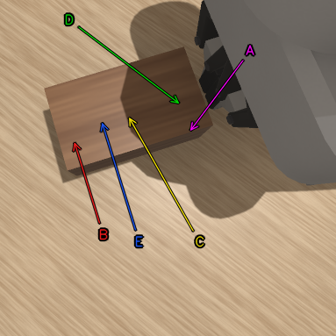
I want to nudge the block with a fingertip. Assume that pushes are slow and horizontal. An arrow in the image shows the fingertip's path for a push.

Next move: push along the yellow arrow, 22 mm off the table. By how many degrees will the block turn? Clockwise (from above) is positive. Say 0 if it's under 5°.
0
